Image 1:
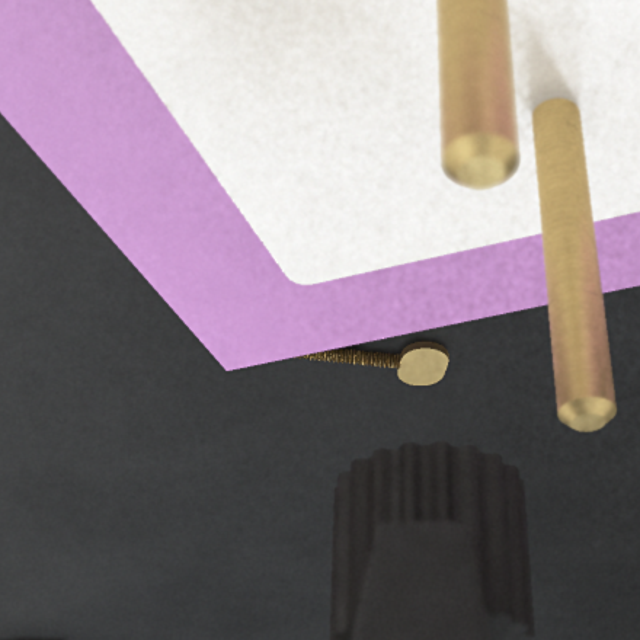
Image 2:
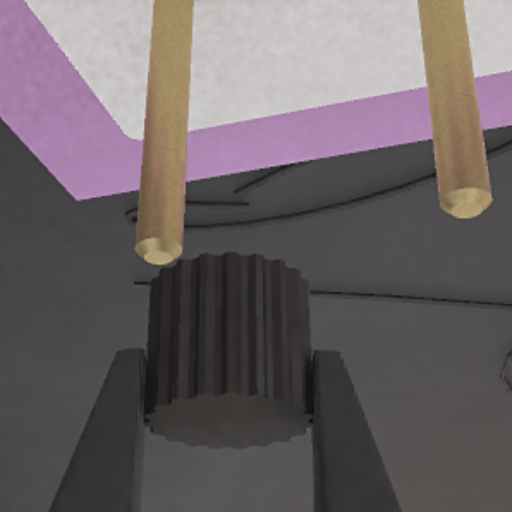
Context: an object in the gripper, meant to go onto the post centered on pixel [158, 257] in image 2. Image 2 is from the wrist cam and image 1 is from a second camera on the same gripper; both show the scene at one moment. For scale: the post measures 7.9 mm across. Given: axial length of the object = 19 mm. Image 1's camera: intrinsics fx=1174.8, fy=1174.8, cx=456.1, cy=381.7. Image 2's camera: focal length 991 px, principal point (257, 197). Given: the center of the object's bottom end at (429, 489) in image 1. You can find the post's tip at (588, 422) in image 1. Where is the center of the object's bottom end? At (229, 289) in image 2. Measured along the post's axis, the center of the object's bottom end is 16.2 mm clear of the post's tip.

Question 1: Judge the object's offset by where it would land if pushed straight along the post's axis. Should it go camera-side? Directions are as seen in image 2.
No.
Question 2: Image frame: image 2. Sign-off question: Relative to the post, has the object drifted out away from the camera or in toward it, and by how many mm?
In toward the camera, 22 mm
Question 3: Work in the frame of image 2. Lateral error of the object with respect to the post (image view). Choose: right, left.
Right
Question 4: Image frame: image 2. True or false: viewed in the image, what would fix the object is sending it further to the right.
False
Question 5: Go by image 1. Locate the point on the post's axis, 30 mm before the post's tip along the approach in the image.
(610, 637)
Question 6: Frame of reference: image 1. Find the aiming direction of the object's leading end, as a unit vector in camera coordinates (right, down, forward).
[-0.03, -0.83, 0.56]
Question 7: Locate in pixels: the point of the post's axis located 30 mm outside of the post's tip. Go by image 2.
(147, 435)
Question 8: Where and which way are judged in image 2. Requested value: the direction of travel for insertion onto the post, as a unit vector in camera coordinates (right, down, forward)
[0.00, -0.85, 0.52]
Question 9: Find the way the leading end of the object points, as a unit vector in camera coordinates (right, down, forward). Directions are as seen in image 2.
[-0.01, -0.85, 0.52]
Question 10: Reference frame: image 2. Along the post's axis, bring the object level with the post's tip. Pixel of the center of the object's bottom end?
(231, 190)
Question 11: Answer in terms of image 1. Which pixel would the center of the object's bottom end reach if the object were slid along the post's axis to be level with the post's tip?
(427, 374)
